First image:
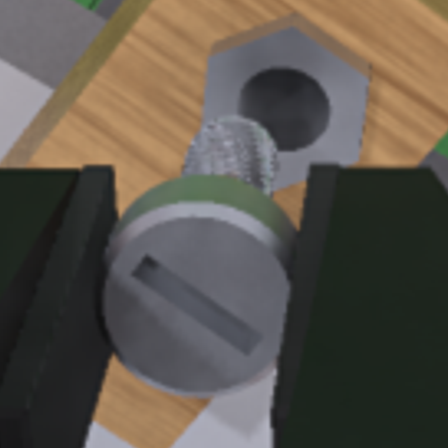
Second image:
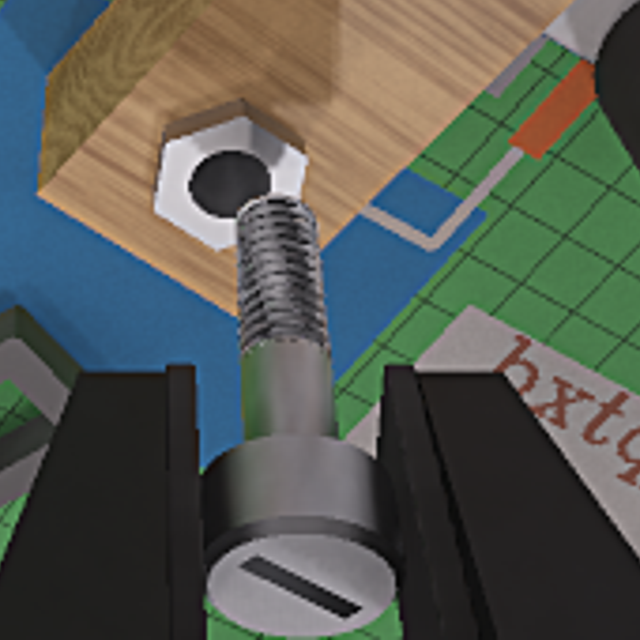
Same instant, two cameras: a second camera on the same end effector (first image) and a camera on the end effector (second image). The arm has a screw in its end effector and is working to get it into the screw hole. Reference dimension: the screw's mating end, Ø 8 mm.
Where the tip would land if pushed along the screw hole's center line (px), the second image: (267, 173)
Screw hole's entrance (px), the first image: (283, 109)
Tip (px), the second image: (275, 220)
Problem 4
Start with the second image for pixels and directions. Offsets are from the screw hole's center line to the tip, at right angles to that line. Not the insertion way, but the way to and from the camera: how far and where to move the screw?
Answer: 0.7 mm farther from the camera
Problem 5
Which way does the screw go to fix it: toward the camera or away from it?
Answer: Away from the camera, 0.7 mm.
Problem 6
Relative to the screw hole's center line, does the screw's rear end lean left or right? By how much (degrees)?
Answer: Left, 5 degrees
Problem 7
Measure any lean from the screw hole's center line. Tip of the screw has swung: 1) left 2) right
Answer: 2
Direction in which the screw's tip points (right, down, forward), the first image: [0.02, -0.25, 0.97]
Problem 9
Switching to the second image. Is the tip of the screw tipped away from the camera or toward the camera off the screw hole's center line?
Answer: Toward
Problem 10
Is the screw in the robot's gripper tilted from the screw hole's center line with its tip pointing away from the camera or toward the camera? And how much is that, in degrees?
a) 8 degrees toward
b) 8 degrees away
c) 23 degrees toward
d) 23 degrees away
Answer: a
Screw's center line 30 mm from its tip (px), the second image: (299, 554)
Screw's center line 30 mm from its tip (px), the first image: (200, 293)
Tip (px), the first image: (233, 157)
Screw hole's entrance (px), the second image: (230, 184)
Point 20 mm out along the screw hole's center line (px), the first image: (256, 221)
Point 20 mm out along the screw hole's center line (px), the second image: (251, 343)
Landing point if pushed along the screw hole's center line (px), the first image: (243, 122)
